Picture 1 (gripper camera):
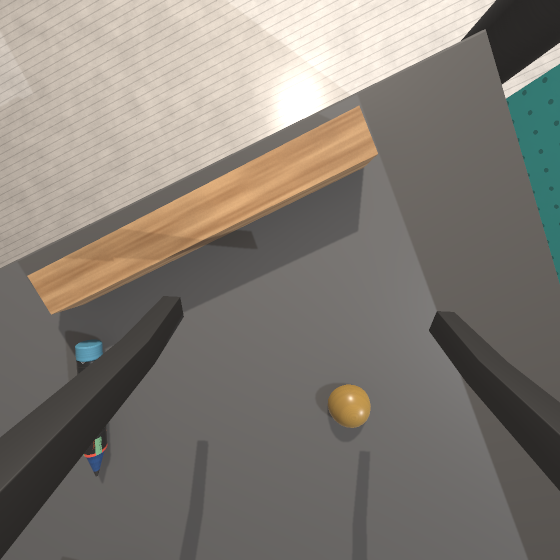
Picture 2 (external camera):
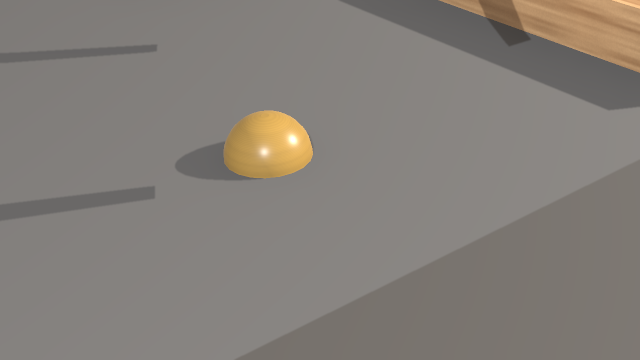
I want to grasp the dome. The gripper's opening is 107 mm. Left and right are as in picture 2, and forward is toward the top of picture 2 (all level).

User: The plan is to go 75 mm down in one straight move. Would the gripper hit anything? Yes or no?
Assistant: Yes
